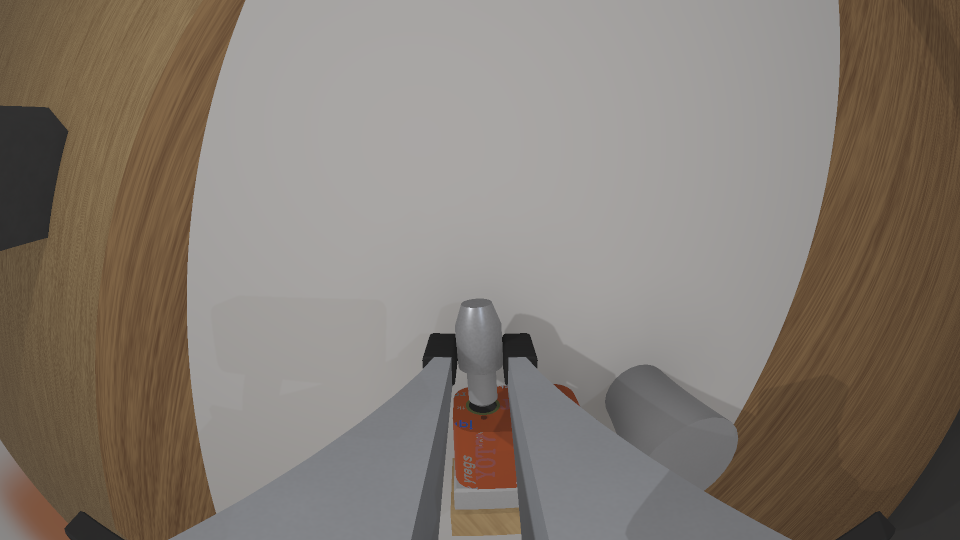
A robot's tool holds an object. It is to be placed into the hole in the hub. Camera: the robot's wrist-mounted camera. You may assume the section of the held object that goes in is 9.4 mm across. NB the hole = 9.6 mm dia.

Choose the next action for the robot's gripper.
Swing the object's tail end 3.7 deg right, pivoting on its tip. Move the object 3.1 mm away from the camera. Then push it straight in.
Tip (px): (483, 401)
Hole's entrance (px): (482, 405)
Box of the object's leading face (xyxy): [473, 396, 493, 406]
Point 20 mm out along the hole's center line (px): (483, 354)
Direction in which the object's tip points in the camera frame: [0.06, 0.98, 0.21]
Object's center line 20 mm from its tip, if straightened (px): (483, 348)
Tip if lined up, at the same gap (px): (482, 396)
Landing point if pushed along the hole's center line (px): (483, 410)
